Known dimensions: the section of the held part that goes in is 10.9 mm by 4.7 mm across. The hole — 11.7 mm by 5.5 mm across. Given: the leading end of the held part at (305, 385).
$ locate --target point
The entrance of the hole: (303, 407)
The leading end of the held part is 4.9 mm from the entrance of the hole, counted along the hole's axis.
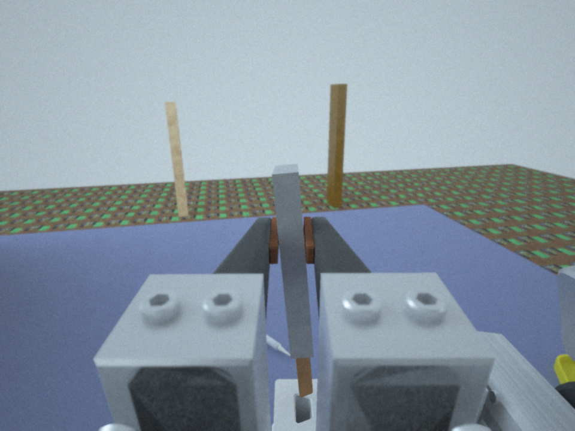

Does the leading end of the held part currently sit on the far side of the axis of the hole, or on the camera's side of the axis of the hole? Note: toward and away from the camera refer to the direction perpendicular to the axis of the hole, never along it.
Far side
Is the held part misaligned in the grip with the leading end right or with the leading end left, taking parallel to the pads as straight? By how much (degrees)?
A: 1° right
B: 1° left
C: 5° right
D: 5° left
C
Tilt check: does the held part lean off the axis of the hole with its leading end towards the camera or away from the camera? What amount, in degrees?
Towards, 1°
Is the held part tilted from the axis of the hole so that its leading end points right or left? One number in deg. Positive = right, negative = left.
+5
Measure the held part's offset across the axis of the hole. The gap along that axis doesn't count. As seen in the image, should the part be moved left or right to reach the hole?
Left
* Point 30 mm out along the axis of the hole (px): (304, 331)
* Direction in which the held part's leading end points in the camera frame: [0.09, 0.96, 0.26]
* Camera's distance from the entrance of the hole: 13.4 cm
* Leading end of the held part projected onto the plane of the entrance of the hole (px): (305, 397)
